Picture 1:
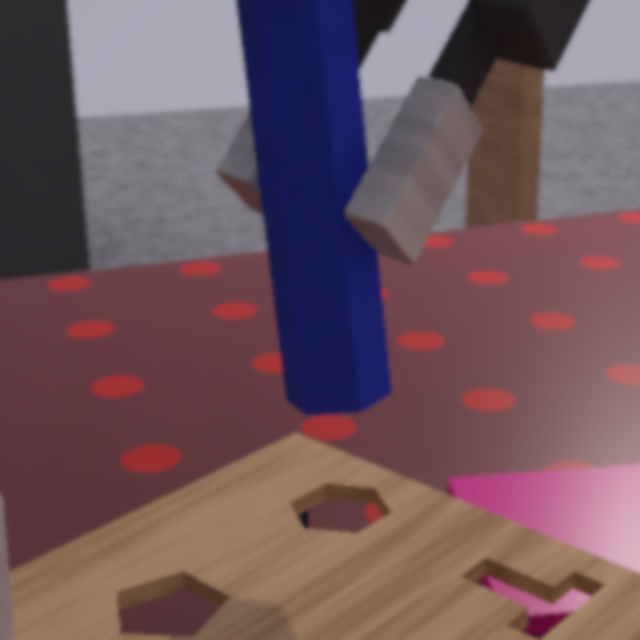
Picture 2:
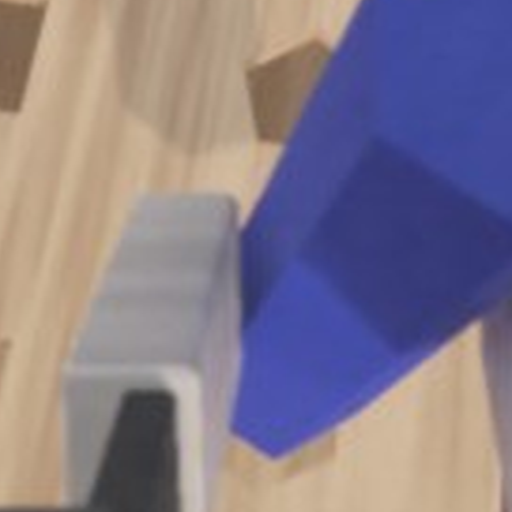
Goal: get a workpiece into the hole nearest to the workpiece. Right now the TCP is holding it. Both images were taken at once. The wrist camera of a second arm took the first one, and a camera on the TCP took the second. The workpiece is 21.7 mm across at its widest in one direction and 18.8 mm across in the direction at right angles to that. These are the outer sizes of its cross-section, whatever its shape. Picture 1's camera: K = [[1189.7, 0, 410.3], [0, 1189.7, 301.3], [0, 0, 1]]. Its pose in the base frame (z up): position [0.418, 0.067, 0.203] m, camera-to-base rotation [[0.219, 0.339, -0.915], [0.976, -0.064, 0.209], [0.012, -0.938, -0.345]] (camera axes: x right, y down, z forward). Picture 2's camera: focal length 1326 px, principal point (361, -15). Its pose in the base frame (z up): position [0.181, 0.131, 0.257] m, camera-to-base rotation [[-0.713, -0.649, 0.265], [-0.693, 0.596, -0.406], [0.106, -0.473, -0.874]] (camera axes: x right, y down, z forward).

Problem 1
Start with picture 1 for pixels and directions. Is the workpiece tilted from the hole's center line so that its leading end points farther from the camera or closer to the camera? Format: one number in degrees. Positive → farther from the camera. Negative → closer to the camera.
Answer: -5
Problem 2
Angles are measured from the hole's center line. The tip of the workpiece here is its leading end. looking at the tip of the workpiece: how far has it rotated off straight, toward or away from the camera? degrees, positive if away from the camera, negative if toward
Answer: -5°
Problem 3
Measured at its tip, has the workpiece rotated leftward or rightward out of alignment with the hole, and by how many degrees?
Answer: Rightward, 6°
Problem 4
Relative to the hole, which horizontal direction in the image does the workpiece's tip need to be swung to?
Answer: Left
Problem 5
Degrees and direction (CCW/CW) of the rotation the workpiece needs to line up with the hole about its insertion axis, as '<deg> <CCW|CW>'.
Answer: 6 CW
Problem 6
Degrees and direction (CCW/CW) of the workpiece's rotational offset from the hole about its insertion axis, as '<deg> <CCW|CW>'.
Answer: 6 CCW
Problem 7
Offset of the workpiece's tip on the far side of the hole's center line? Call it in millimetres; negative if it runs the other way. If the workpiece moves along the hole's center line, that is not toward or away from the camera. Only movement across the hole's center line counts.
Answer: 0.0
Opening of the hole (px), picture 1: (340, 507)
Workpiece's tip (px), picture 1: (338, 396)
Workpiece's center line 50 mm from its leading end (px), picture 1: (311, 152)
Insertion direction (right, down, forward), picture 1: [-0.01, 0.94, 0.35]
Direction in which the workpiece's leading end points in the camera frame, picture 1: [0.09, 0.96, 0.27]
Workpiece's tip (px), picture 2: (277, 363)
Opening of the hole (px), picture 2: (267, 406)
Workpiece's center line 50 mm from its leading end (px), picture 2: (382, 237)
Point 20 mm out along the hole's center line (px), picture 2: (274, 374)
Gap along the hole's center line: 25.5 mm
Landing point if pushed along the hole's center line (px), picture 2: (267, 406)
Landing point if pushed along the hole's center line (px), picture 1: (339, 507)
